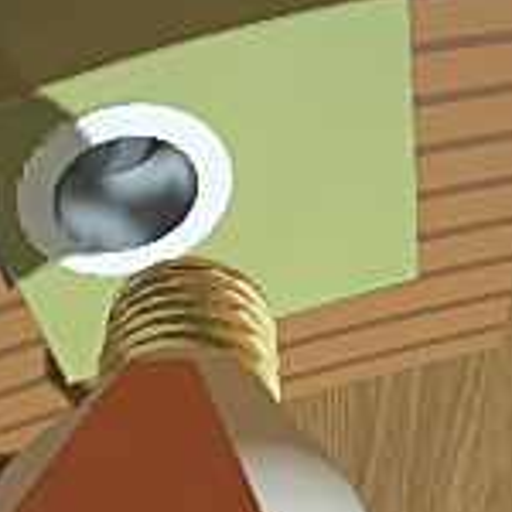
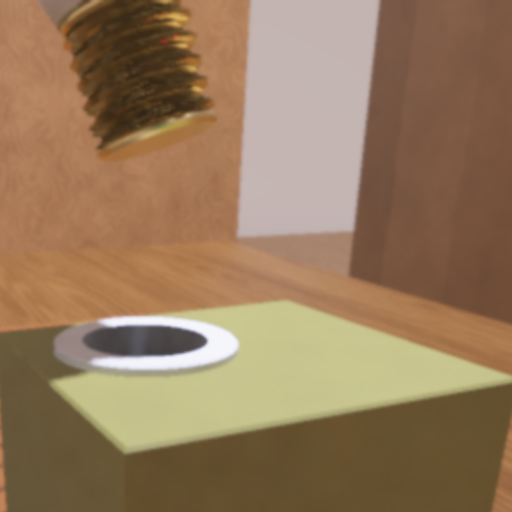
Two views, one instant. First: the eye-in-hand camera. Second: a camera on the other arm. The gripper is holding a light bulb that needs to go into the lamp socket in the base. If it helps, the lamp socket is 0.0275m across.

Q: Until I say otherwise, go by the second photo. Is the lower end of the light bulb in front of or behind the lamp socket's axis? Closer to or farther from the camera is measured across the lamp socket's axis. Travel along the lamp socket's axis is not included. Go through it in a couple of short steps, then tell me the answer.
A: The second photo: leading end at (158, 142), lamp socket at (145, 339)
The first photo: leading end at (191, 324), lamp socket at (126, 196)
Let g be the gap along the axis, d the offset away from the second photo's camera, and s the offset to the right in the second photo
s ≈ 2.2 mm
In the second photo it looks 39.5 mm out along the axis: 0.96 g + 0.27 d = 39.5
In the first photo it looks 22.0 mm out along the axis: 0.61 g - 0.72 d + 0.33 s = 22.0
Solving: g = 39.9 mm, d = 4.3 mm
Answer: behind
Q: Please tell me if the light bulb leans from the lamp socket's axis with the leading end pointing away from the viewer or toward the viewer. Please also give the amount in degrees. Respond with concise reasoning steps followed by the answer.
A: If it were straight, the light bulb would be seen about 89° from end-on
It's seen about 97° from end-on
Its tail end leans 97 - 89 = 8° away from the viewer, so its leading end points toward the viewer
Answer: 8° toward
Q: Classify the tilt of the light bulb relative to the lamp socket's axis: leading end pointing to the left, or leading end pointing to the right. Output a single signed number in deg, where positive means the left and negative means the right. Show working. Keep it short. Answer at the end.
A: Leading end at (158, 142)
20 mm back along its center line: (129, 39)
If it were straight, that would be at (160, 31)
The difference has a component of 31.0 px to the left
At about 5.15 px/mm, that's 31.0 / 5.15 = 6.0 mm
Its tail end leans asin(6.0 / 20) = 17° that way, so its leading end points to the right
Answer: -17
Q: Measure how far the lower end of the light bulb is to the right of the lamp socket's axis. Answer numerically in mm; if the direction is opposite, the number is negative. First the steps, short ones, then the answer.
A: Leading end at (158, 142), lamp socket at (145, 339)
Gap along the axis ≈ 39.9 mm
Pushed straight in, it lands at (155, 334)
Its miss has a component of 10.1 px to the right
Scale that way ≈ 4.56 px/mm
Offset = 10.1 / 4.56 = 2.2 mm
Answer: 2.2
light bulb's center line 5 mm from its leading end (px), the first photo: (189, 342)
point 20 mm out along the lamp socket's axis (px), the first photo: (147, 263)
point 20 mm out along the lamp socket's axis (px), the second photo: (146, 245)
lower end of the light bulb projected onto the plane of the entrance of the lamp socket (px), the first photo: (142, 178)
